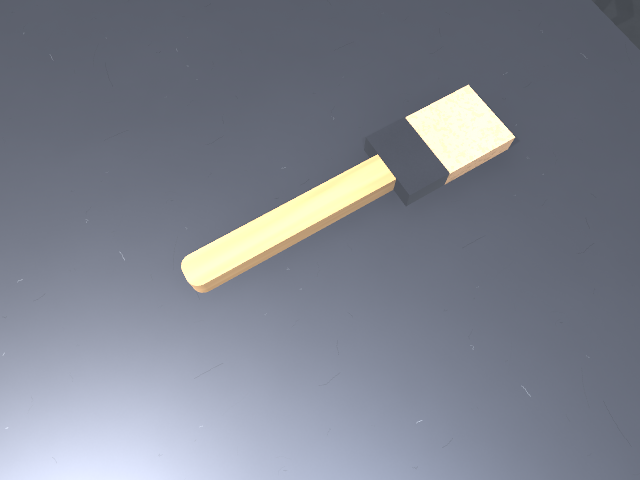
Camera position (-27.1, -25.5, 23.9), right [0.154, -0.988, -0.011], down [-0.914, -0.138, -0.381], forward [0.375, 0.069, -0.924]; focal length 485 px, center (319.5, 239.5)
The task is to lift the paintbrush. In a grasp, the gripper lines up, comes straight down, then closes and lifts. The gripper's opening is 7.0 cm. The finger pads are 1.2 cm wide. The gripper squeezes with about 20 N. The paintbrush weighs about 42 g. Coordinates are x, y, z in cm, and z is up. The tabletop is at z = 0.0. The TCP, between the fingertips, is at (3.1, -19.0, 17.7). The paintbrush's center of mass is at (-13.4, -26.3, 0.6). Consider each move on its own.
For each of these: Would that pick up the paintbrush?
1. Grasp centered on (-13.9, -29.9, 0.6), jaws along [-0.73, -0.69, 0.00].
No
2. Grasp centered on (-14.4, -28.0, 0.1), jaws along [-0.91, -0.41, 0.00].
No
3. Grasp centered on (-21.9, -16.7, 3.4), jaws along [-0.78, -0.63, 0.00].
No
